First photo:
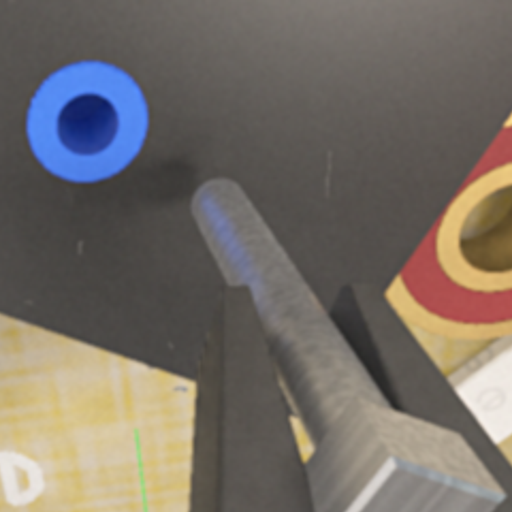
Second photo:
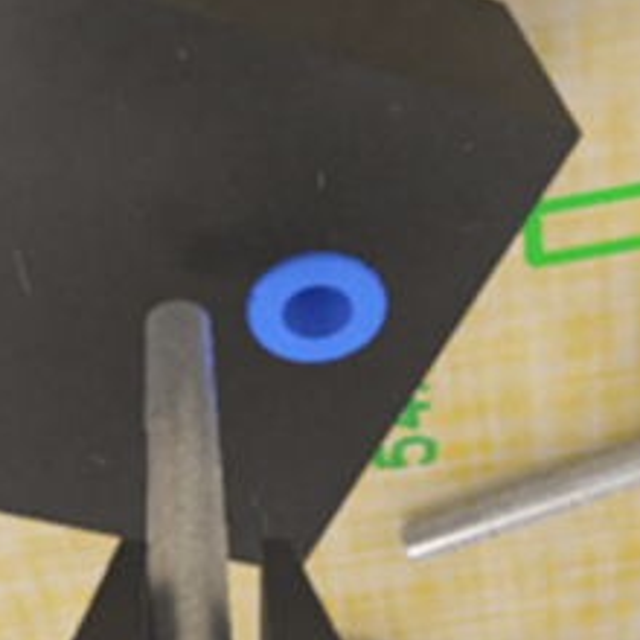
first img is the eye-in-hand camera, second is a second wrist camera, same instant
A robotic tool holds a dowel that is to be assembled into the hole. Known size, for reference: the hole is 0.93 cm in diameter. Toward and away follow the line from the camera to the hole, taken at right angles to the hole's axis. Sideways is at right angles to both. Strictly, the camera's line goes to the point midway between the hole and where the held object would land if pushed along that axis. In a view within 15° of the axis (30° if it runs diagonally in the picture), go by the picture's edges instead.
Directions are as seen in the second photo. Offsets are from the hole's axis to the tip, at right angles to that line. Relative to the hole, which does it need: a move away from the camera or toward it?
away

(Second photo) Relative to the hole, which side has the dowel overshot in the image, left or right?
Left

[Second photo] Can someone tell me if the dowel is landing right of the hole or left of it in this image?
It's landing left of it.
